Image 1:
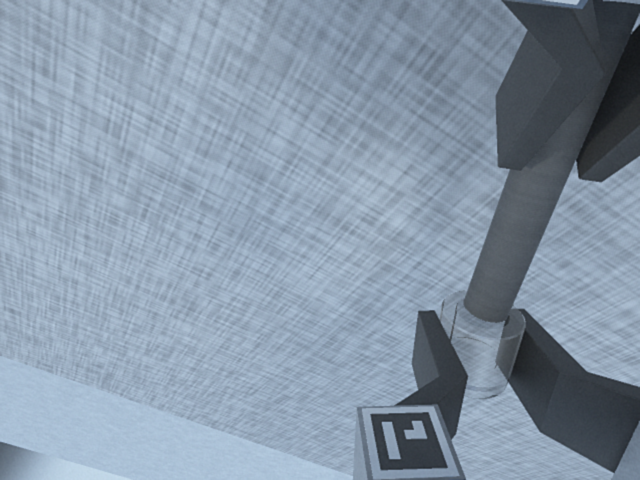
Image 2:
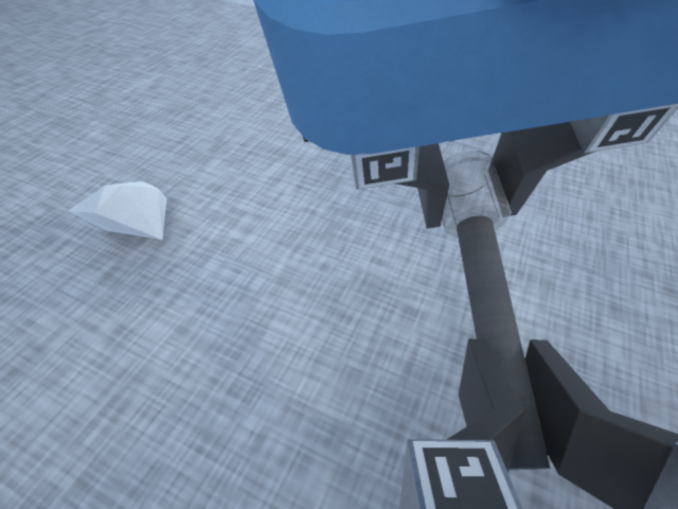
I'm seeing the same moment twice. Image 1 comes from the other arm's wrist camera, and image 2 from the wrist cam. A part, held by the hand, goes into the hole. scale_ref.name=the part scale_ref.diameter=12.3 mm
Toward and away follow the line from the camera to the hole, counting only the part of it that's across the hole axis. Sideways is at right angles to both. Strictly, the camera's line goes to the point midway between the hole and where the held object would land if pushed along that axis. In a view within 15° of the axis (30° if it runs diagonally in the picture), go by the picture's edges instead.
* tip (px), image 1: (485, 308)
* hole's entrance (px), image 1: (482, 312)
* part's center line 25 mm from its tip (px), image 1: (515, 231)
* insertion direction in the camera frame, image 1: [0.00, 0.89, 0.46]
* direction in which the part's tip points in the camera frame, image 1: [-0.09, 0.86, 0.50]
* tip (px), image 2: (474, 225)
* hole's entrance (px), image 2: (477, 222)
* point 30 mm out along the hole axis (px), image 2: (502, 303)
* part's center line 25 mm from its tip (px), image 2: (488, 291)
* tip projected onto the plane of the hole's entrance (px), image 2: (474, 224)
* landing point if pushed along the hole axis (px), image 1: (484, 310)

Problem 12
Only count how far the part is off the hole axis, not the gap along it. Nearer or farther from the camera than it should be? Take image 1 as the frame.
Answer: farther

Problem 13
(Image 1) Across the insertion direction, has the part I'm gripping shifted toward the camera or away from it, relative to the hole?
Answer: It has shifted away from the camera.

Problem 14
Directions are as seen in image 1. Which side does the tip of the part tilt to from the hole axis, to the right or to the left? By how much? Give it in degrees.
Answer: 5.9° left

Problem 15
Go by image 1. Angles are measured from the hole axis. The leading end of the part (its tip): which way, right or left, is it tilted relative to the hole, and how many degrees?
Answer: Left, 5.9°

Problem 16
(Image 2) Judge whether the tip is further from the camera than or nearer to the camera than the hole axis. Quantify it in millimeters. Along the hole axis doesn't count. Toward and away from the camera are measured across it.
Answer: 0.6 mm further
